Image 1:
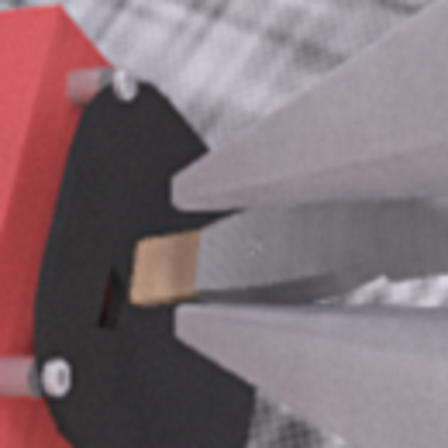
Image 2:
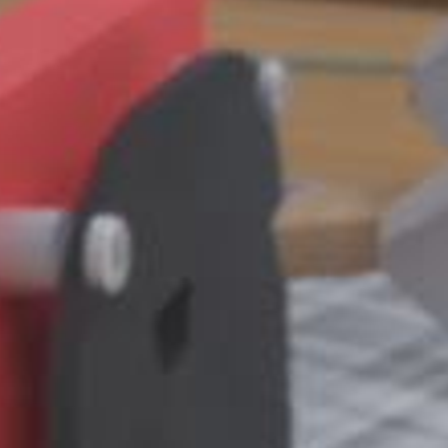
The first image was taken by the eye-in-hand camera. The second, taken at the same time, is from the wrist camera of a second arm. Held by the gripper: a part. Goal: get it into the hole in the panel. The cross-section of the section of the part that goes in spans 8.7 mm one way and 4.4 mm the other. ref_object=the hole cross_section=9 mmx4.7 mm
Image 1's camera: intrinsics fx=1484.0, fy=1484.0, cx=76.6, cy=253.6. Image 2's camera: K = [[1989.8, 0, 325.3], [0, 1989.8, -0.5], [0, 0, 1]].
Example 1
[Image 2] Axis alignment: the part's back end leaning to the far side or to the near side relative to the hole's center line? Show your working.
Leading end at [284, 237]
10 mm back along its center line: [437, 224]
If it were straight, that would be at [437, 242]
The difference has a component of 1.6 px to the far side
At about 2.34 px/mm, that's 1.6 / 2.34 = 0.7 mm
Its back end leans asin(0.7 / 10) = 4° that way, so its leading end points to the near side
=> Far side
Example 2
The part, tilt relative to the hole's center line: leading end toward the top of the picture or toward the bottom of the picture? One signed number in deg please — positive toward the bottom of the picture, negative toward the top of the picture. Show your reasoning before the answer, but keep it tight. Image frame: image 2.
Leading end at [284, 237]
10 mm back along its center line: [437, 224]
If it were straight, that would be at [437, 242]
The difference has a component of 19.0 px toward the top of the picture
At about 15.73 px/mm, that's 19.0 / 15.73 = 1.2 mm
Its back end leans asin(1.2 / 10) = 7° that way, so its leading end points toward the bottom of the picture
=> 7
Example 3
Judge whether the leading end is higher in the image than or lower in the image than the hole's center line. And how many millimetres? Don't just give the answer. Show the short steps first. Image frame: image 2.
Leading end at [284, 237], hole at [173, 330]
Gap along the axis ≈ 7.6 mm
Pushed straight in, it lands at [171, 233]
Its miss has a component of 95.9 px toward the top of the picture
Scale that way ≈ 15.37 px/mm
Offset = 95.9 / 15.37 = 6.2 mm
=> Higher, 6.2 mm
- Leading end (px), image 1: [142, 278]
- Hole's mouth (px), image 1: [112, 302]
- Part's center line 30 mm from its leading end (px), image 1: [365, 240]
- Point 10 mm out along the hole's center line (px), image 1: [180, 302]
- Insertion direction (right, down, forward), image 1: [-0.86, 0.02, 0.52]
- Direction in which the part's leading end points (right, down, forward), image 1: [-0.83, 0.15, 0.54]
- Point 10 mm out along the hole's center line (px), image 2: [322, 336]
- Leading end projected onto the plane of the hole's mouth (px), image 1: [90, 279]
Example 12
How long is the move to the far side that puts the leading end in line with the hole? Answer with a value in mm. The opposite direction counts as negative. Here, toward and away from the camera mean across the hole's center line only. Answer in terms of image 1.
5.7
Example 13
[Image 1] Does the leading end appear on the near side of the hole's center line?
Yes
